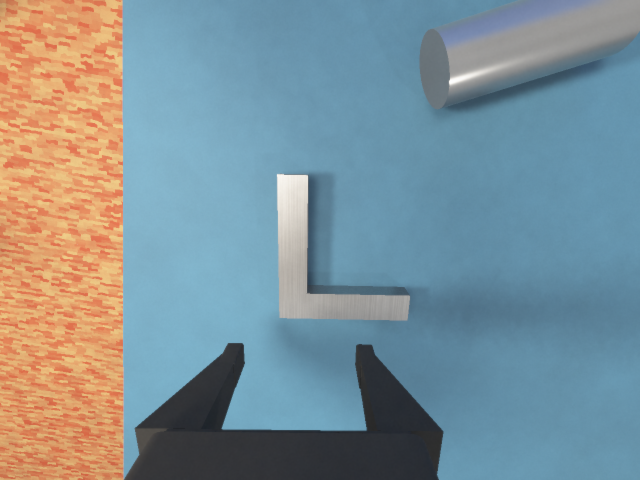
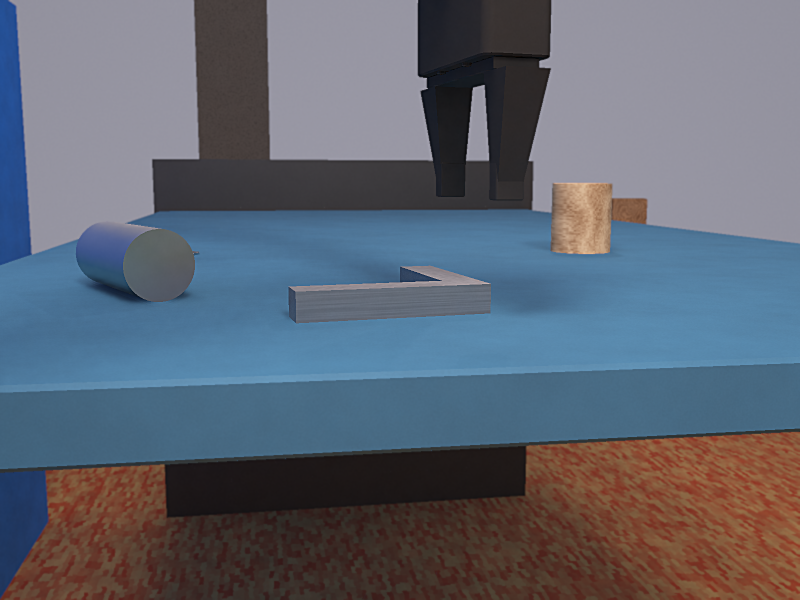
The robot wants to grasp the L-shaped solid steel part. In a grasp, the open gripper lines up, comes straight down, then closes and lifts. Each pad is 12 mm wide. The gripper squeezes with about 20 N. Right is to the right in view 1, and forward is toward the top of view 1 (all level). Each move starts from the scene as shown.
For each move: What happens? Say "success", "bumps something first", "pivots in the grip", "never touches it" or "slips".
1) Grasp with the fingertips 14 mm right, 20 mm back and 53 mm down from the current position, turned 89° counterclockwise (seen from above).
bumps something first
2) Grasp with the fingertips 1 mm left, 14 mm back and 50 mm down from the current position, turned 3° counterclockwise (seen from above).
never touches it
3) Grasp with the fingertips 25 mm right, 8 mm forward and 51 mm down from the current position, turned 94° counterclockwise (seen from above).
success
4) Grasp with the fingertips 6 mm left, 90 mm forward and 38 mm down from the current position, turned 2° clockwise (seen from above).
never touches it
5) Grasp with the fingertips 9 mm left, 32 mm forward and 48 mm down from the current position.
success
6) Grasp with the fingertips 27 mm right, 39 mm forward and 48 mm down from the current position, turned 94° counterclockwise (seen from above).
bumps something first
